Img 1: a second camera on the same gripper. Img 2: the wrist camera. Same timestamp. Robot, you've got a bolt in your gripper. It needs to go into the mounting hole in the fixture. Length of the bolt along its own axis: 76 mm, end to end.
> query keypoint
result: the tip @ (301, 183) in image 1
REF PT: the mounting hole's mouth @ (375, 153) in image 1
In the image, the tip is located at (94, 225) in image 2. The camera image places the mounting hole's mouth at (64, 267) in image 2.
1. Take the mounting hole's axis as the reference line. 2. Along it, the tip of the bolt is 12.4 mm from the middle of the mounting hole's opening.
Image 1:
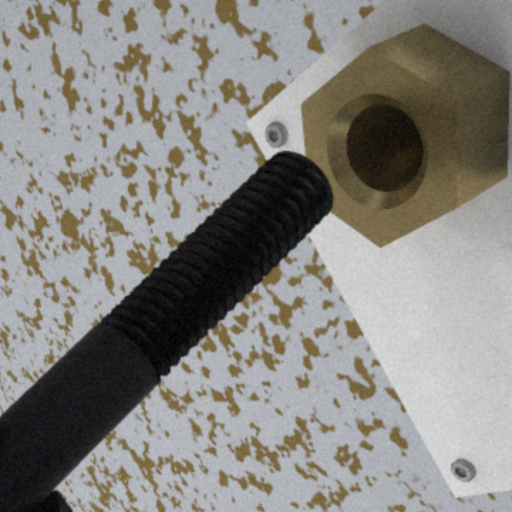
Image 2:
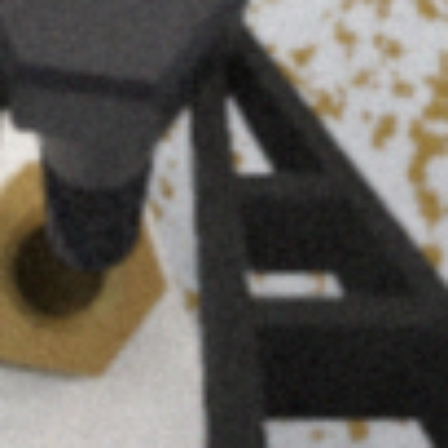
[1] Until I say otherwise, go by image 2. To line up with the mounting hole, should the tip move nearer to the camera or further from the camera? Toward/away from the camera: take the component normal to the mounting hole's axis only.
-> Nearer
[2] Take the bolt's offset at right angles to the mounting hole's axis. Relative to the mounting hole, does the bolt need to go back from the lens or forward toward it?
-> Forward toward the lens, 1.6 mm.
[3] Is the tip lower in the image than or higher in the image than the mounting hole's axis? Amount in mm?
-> Higher, 3.4 mm
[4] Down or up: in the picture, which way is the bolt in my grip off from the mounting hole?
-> up
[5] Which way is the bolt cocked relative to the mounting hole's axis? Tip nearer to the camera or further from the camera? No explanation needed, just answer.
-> Further
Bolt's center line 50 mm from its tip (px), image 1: (61, 418)
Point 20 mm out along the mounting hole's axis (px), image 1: (286, 200)
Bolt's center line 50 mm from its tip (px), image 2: (99, 88)
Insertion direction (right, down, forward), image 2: [-0.37, 0.29, 0.88]
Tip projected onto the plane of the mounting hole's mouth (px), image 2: (66, 238)
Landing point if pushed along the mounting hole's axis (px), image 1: (353, 156)
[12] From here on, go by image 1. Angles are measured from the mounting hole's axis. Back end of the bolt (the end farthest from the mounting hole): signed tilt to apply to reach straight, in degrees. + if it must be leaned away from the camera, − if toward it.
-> -11°
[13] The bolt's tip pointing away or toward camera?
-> toward
